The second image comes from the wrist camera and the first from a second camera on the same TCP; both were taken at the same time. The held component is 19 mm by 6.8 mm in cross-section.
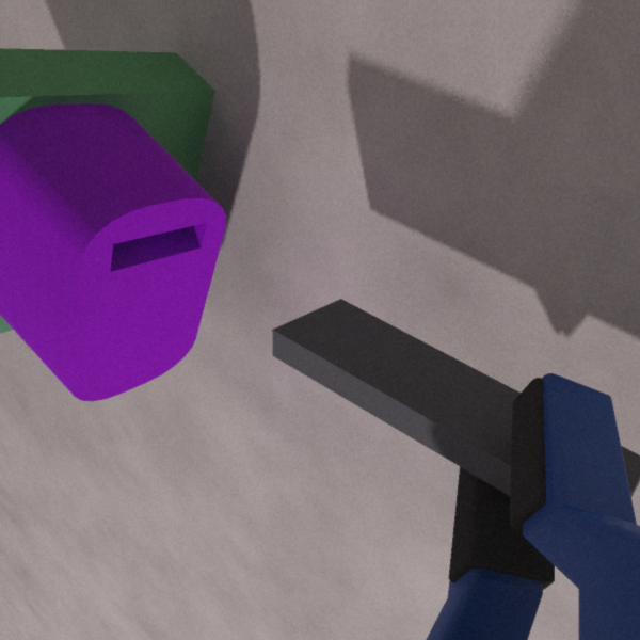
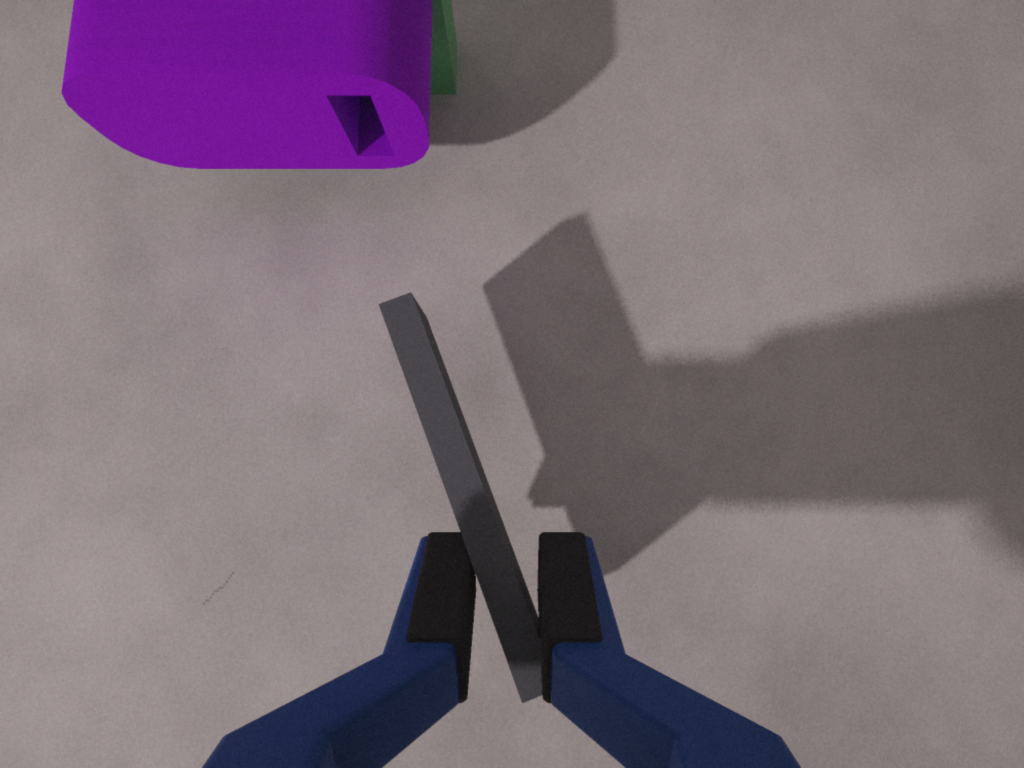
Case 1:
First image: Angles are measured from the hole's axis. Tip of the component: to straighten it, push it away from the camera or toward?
Toward
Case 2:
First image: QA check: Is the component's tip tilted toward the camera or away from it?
The tip is tilted 17° away from the camera.
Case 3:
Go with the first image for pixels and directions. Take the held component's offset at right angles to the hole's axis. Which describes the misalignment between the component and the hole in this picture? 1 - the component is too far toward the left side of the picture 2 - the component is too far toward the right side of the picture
2
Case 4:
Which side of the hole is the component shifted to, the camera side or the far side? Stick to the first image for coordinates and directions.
The camera side, 2.8 mm.
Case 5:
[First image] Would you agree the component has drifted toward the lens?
Yes
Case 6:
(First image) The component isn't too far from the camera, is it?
No, it isn't.
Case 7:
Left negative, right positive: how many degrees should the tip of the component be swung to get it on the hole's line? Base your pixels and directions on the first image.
12°
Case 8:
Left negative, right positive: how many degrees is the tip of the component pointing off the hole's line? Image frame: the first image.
-12°
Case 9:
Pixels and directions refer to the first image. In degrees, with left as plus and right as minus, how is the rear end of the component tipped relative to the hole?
-12°
